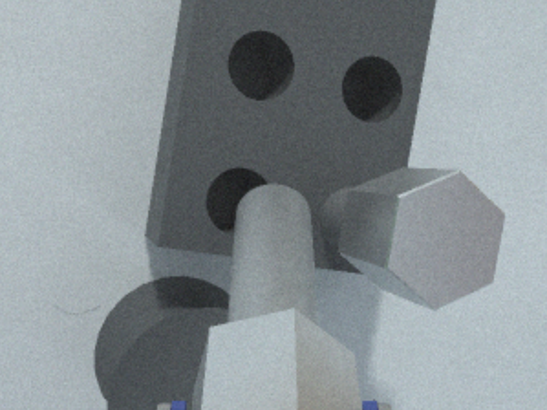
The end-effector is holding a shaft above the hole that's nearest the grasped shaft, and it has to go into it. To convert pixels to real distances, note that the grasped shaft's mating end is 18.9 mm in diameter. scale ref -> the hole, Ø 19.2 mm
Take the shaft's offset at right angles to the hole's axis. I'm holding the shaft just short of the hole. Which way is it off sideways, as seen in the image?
Right.

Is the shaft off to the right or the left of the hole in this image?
The right

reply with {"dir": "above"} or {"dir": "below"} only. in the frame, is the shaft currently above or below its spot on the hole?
{"dir": "below"}

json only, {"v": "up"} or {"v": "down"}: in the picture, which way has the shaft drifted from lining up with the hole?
{"v": "down"}

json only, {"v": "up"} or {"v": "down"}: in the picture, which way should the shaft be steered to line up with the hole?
{"v": "up"}

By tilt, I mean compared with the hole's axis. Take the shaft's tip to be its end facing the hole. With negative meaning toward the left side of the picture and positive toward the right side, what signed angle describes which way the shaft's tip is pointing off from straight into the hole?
+15°

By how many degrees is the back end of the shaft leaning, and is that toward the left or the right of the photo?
15°, toward the left.

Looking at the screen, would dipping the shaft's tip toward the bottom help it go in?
Yes

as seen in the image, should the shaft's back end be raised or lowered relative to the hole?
it should be raised.

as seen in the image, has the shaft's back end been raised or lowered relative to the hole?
it's been lowered.
